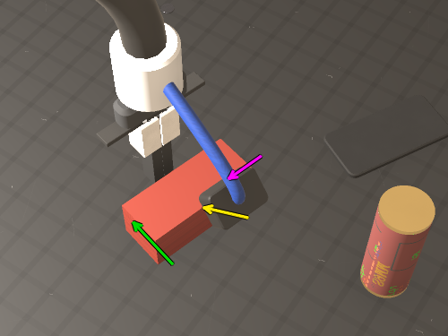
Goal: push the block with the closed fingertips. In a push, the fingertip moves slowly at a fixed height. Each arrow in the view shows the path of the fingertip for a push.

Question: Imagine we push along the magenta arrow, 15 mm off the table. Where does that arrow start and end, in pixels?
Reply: From (260, 156) to (229, 178)

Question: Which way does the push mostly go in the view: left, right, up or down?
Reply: left

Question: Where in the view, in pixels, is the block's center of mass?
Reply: (189, 200)

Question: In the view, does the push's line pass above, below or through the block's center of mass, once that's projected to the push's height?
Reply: Through it

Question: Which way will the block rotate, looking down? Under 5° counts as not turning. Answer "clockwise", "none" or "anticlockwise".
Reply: none
